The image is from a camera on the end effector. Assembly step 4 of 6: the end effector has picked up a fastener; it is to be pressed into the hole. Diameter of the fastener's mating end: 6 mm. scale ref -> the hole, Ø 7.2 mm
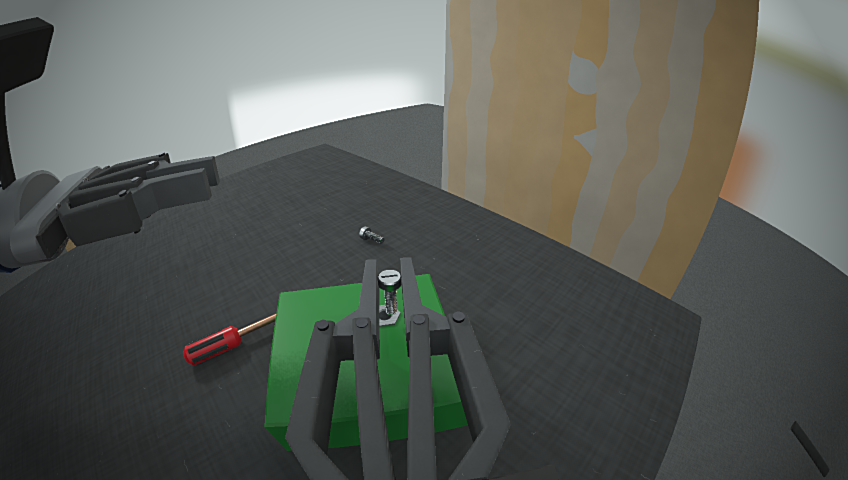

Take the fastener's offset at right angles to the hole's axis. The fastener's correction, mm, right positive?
-3.7 mm
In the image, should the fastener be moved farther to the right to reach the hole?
No
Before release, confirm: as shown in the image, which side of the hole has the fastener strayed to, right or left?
Right
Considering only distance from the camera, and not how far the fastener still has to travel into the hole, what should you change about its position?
Move it farther from the camera
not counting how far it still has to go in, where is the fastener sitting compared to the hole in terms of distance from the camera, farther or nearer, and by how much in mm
nearer, 4.1 mm
